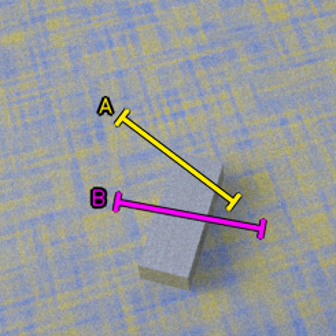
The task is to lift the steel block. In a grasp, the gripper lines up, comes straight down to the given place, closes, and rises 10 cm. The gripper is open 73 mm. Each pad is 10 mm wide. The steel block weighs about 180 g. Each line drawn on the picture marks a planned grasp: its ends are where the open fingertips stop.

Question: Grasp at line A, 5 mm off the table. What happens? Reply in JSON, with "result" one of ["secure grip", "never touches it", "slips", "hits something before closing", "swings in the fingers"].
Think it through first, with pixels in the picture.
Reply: Open fingertips: (121, 117) and (233, 202)
Way in: clear.
The fingers overlap it by 12 mm from their tips.
They meet a corner or a slope.
That's too steep for friction to hold.
Answer: {"result": "slips"}
